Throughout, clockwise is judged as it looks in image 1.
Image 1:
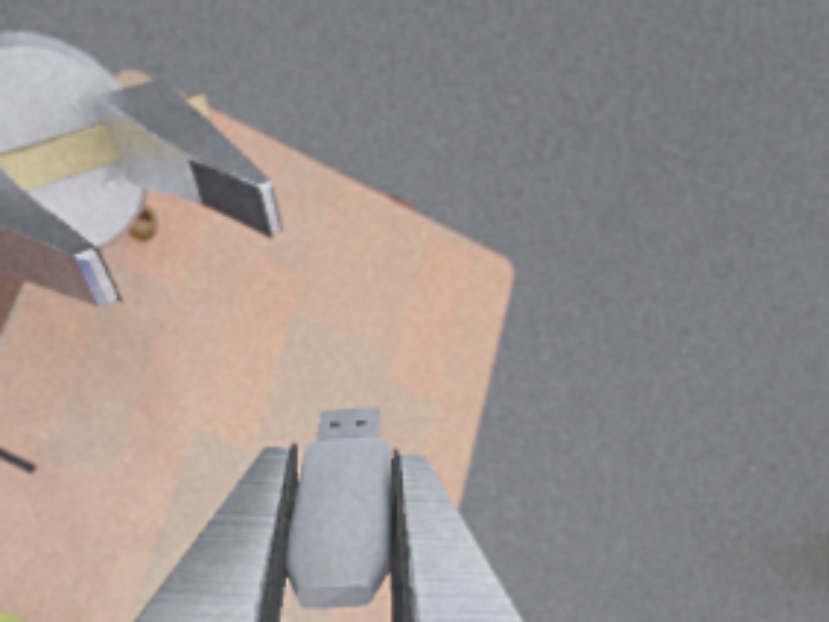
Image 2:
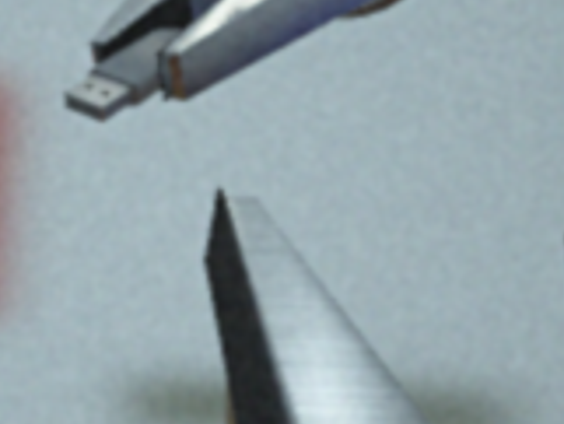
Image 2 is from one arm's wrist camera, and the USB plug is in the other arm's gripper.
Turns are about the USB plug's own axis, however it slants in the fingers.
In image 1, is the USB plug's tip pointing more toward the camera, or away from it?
away

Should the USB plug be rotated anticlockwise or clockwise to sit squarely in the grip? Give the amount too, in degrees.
clockwise, 10 degrees

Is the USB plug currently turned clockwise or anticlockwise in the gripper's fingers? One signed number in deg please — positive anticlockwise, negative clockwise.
10
